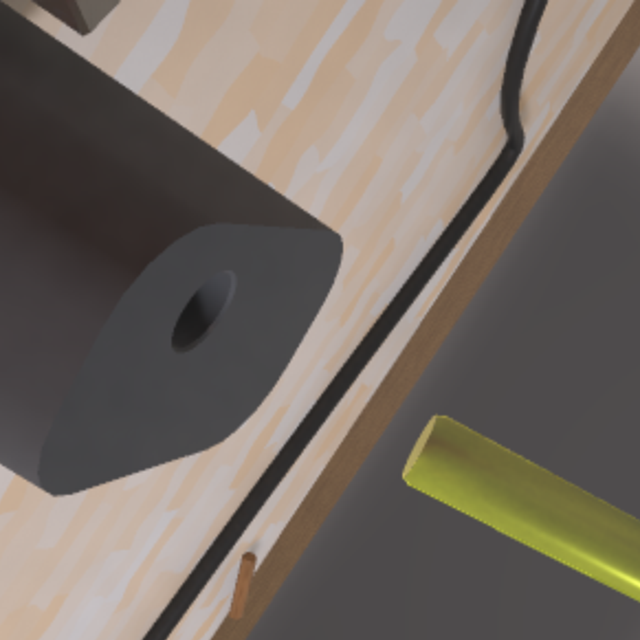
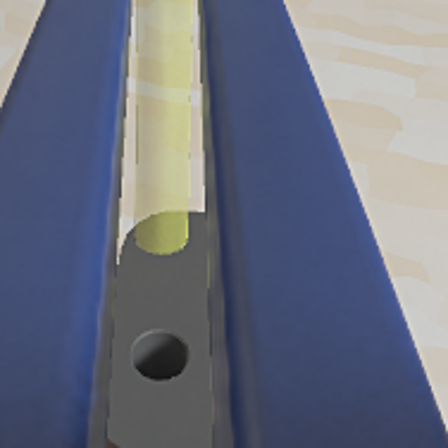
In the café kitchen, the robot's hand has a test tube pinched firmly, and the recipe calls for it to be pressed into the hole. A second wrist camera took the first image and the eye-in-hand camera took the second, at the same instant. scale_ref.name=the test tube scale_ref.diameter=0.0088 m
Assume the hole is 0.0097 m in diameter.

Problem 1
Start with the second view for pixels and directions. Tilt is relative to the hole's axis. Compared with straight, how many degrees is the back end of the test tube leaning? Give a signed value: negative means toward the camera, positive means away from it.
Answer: +16°
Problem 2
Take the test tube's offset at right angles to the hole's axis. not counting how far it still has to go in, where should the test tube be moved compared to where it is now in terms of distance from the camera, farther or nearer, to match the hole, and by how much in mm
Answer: nearer, 2 mm
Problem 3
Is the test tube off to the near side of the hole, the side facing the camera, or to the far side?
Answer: far
